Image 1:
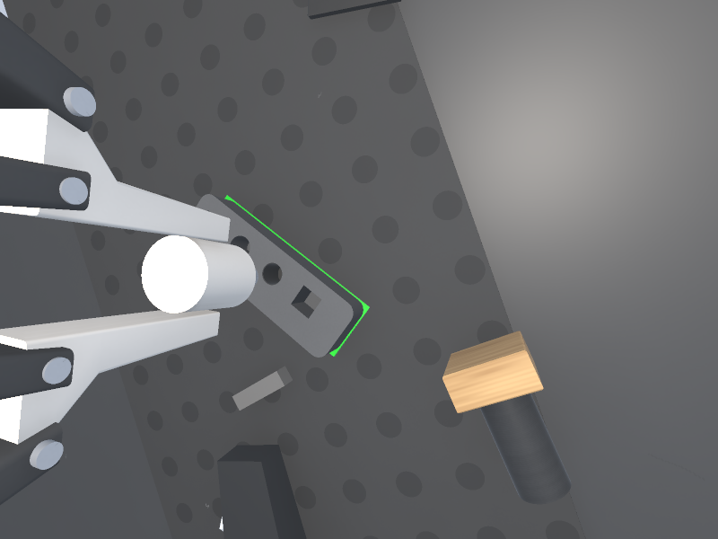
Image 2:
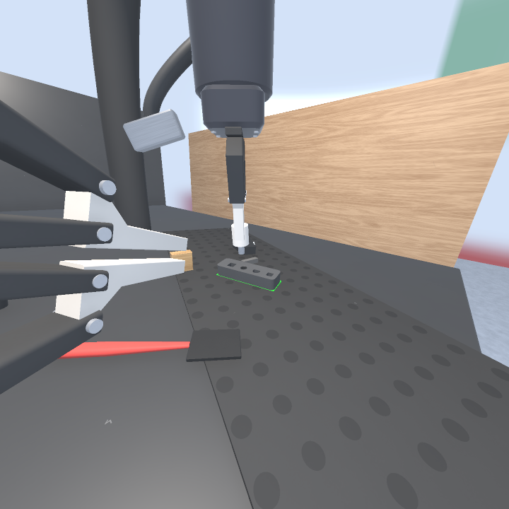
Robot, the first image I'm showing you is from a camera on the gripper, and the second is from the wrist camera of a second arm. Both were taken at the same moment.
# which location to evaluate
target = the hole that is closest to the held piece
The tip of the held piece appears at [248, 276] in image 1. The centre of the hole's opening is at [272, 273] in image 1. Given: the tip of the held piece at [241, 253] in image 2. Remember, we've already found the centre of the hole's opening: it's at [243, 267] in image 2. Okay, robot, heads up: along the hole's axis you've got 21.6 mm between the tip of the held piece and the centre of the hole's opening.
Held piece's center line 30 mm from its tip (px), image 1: [195, 274]
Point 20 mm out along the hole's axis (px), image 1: [245, 273]
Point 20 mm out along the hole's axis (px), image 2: [243, 254]
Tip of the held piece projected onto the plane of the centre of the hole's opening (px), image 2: [242, 267]
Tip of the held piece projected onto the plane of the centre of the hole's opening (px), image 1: [276, 276]
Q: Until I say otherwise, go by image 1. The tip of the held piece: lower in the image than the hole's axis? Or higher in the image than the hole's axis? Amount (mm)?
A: Lower, 1.1 mm
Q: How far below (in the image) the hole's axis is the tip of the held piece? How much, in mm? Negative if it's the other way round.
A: 1.1
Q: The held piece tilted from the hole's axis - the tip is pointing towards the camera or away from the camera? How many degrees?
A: Away, 2°
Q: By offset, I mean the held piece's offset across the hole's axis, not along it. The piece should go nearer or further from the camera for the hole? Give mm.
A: Further, 2.2 mm.
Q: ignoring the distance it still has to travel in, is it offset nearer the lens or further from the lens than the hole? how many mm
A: nearer the lens, 2.2 mm
